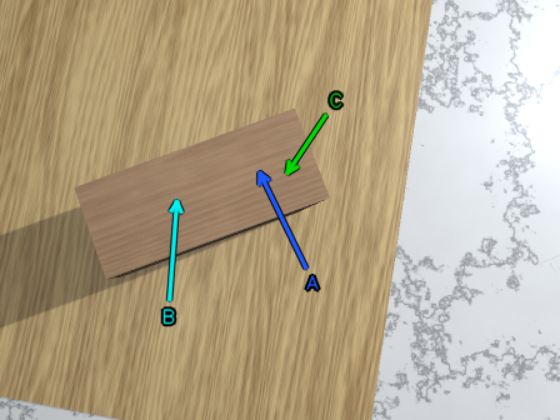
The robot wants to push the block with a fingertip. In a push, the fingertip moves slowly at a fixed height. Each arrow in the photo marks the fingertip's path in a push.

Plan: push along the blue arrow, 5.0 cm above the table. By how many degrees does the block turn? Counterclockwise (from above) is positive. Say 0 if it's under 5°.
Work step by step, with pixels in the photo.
The push goes from (305, 267) to (259, 173).
In the photo, it goes mostly up.
The center of mass is at (199, 201).
The push's line passes right of the center of mass.
Pushing up, right of the center of mass, turns it counterclockwise.
Answer: 25
